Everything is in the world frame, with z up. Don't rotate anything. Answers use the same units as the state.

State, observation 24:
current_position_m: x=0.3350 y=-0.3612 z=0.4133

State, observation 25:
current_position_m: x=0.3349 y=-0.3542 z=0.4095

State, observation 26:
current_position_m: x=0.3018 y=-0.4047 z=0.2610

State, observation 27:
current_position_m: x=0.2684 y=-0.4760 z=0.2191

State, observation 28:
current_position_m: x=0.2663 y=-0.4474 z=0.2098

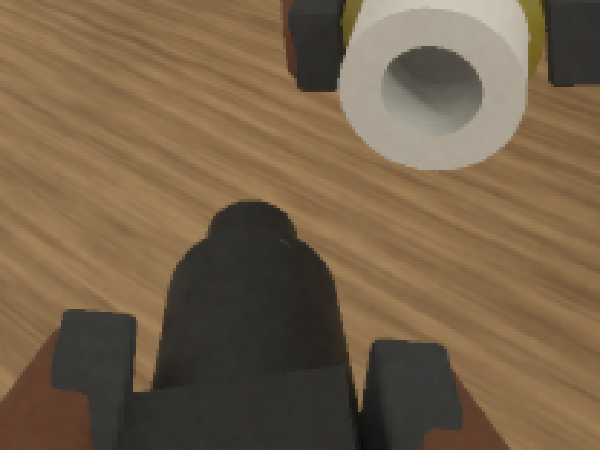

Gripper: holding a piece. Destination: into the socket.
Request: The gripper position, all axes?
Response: x=0.2663 y=-0.4474 z=0.2098
